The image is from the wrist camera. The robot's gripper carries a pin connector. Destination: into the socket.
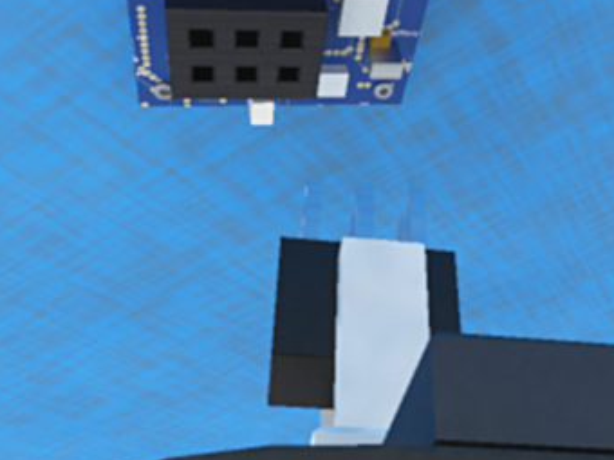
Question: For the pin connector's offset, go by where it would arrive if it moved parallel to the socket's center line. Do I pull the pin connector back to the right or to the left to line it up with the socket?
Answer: left
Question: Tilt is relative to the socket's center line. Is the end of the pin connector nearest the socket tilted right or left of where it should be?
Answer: right
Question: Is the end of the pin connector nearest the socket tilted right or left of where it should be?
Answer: right
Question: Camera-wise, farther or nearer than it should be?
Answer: Farther
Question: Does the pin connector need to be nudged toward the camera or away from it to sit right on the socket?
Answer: Toward it
